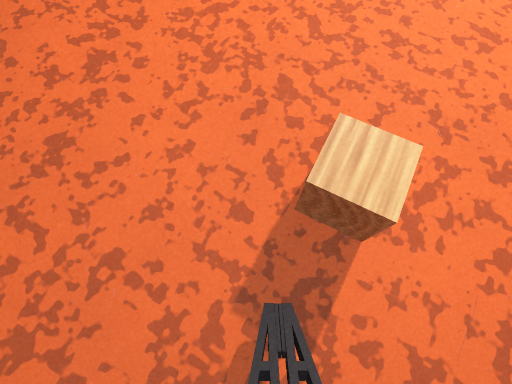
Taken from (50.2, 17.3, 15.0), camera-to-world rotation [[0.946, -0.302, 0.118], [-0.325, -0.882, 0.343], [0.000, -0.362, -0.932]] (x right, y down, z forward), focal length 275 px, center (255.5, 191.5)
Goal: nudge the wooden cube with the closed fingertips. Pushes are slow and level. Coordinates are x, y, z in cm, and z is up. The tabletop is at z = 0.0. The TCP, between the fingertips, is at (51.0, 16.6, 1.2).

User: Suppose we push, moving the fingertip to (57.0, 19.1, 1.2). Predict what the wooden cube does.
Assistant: It slides, and turns counterclockwise by about 25° (seen from above).
